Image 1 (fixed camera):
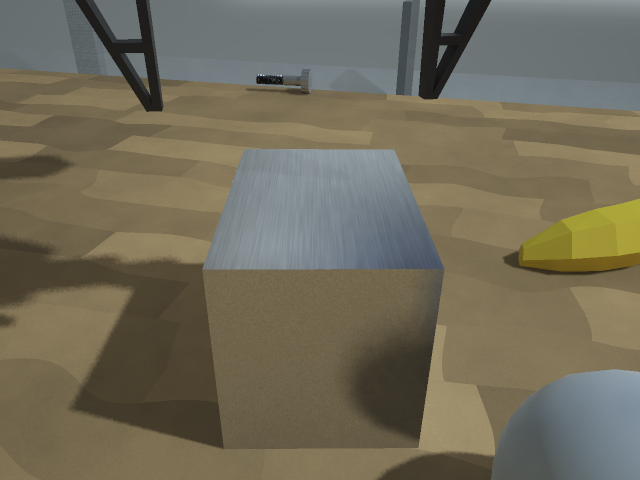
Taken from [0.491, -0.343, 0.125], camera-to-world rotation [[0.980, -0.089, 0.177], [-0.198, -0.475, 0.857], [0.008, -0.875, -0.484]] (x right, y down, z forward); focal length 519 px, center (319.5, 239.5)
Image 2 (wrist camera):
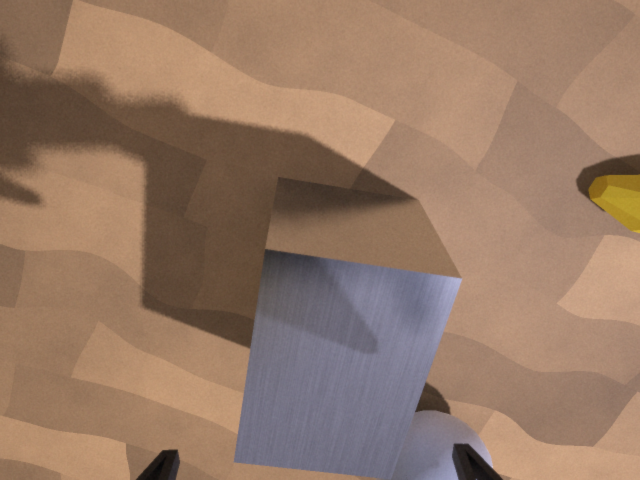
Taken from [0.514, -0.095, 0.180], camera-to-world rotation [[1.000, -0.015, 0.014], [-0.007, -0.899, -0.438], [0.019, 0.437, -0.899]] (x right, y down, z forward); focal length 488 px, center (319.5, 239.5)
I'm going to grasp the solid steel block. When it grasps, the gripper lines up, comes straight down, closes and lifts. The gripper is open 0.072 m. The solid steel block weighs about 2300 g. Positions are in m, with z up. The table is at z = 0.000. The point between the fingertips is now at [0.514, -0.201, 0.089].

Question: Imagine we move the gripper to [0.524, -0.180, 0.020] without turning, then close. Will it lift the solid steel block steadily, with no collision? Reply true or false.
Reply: false

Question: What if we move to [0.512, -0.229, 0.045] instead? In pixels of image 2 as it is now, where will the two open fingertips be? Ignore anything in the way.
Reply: [213, 409] and [409, 405]

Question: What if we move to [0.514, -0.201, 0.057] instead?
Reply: [203, 371] and [426, 367]

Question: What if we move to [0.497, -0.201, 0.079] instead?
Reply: [127, 426] and [384, 421]

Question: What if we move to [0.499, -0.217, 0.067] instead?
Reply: [155, 435] and [383, 431]

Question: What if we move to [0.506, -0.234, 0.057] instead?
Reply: [192, 447] and [397, 443]

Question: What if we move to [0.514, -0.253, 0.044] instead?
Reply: [224, 453] and [407, 450]
